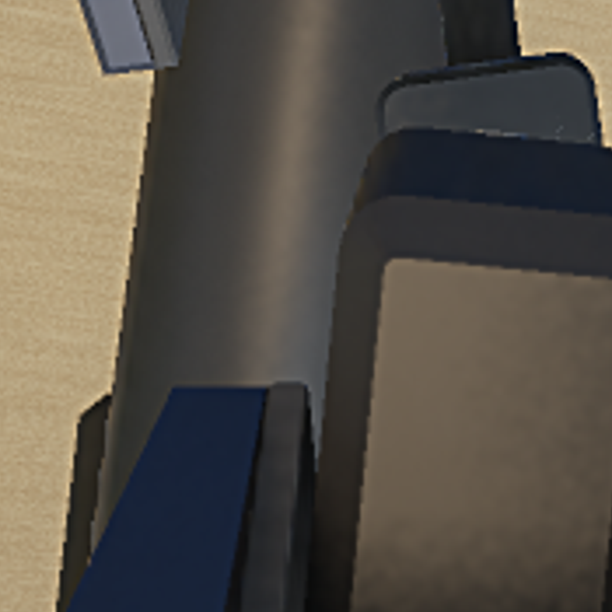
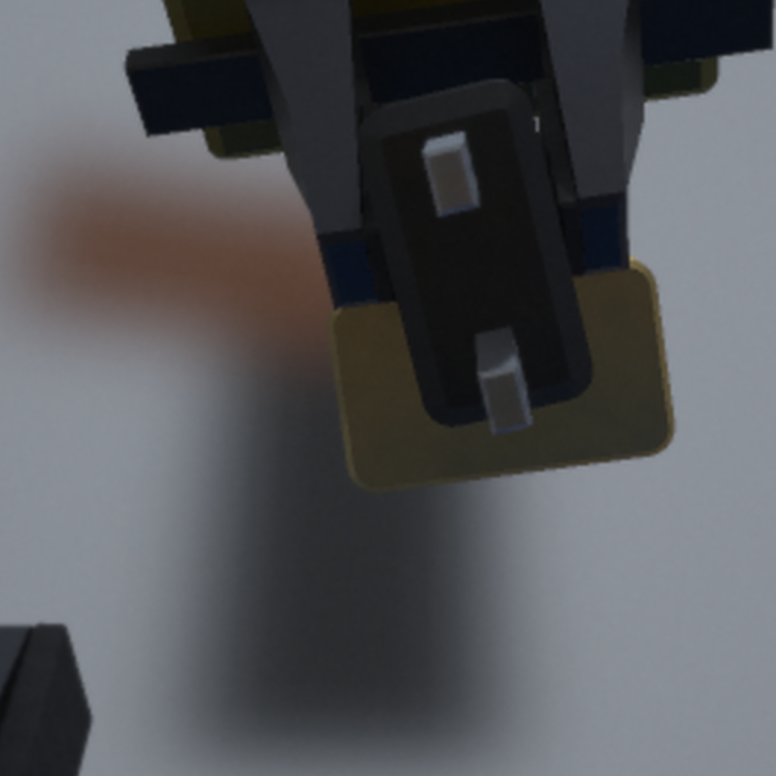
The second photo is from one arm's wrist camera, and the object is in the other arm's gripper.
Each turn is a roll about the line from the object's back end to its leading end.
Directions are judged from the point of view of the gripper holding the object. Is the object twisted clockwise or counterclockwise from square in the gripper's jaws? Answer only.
clockwise
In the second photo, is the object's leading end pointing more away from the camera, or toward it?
toward
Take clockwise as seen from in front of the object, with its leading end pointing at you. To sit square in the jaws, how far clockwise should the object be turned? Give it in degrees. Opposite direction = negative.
5.7
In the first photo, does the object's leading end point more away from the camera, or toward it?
away
